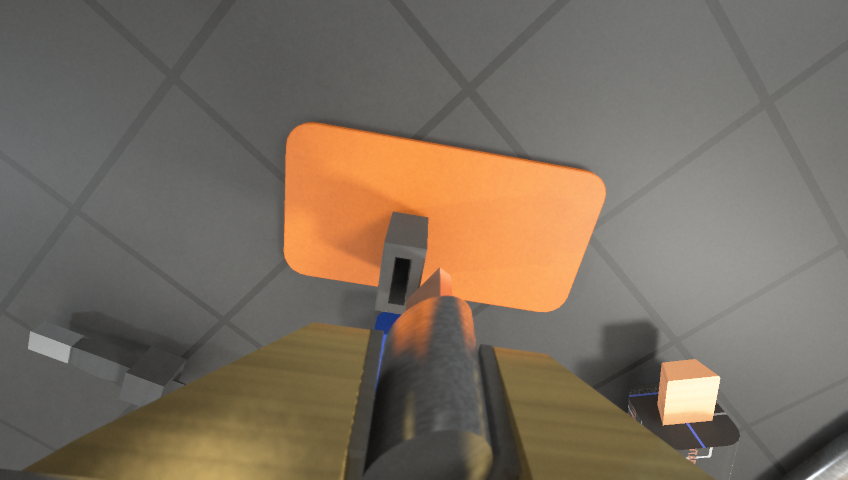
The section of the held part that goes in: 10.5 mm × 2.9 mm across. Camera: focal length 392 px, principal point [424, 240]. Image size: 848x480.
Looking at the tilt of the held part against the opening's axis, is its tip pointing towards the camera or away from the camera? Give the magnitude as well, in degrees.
0°
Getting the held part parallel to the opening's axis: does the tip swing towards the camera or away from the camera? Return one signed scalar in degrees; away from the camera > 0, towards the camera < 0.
0
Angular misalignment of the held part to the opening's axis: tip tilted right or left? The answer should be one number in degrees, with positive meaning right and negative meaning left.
0
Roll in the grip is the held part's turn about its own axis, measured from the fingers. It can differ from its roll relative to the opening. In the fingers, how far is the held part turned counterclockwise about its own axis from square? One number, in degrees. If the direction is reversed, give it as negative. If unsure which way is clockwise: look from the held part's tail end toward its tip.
-31
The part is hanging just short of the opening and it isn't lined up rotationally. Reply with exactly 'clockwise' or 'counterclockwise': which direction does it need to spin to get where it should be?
counterclockwise
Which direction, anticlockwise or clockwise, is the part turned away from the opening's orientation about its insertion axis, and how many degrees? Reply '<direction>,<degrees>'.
clockwise,31
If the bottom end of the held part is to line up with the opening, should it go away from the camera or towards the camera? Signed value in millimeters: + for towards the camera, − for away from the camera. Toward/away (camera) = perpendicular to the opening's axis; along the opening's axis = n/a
1
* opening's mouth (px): [399, 282]
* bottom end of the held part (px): [428, 287]
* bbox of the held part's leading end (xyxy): [407, 267, 449, 306]
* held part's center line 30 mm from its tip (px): [424, 404]
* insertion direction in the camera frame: [0.02, -0.42, 0.91]
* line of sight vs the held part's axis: 31°
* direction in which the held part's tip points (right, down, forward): [0.03, -0.42, 0.91]
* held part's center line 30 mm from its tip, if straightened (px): [425, 404]
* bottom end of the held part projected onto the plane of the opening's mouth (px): [428, 287]
